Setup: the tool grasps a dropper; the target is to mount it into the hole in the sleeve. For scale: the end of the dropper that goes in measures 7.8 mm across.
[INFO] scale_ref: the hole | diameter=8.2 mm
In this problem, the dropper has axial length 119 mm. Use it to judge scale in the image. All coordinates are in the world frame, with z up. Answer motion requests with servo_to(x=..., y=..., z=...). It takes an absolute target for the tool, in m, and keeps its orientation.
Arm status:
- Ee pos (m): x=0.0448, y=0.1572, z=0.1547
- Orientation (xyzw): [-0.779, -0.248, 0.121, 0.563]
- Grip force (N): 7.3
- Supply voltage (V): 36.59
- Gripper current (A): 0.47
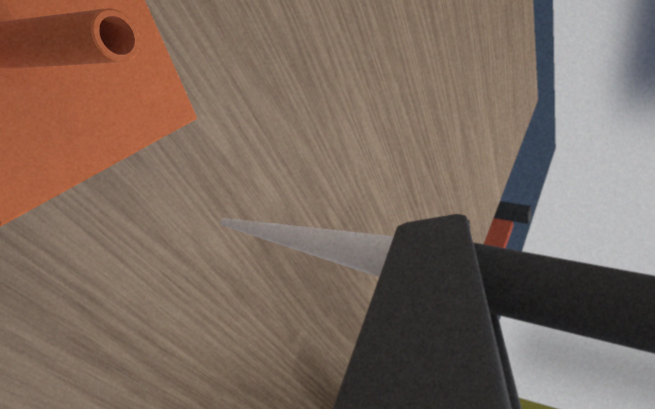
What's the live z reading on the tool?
0.1547

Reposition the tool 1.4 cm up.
servo_to(x=0.0448, y=0.1572, z=0.1687)

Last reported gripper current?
0.47 A
